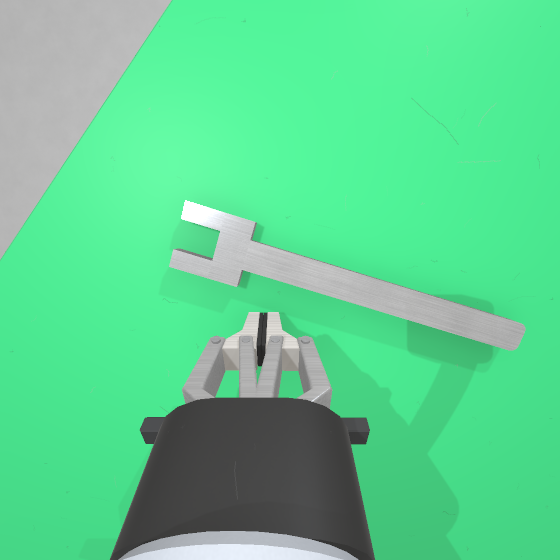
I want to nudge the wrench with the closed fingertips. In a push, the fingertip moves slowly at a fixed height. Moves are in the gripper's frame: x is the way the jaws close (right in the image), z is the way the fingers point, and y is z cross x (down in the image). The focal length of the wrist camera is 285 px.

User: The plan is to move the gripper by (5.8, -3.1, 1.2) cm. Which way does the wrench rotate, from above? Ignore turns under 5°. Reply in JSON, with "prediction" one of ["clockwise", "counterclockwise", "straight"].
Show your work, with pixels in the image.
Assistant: The push goes from (264, 322) to (364, 267).
In the image, it goes mostly right.
The center of mass is at (336, 281).
The push's line passes through the center of mass.
Pushing right, through the center of mass, slides it with almost no turn.
Answer: {"prediction": "straight"}
